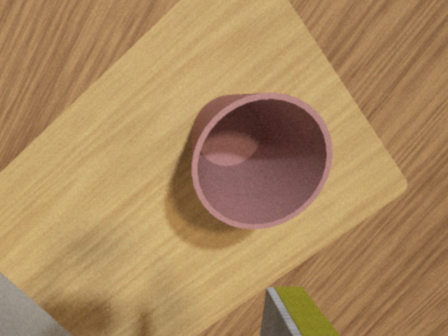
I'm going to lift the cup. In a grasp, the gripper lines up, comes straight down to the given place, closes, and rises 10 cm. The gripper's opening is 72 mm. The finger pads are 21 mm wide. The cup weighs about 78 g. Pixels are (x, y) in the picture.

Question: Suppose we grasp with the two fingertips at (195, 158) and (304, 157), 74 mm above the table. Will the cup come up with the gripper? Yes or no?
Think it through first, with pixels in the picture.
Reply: Way in: a finger hits the cup at (199, 152).
Answer: No
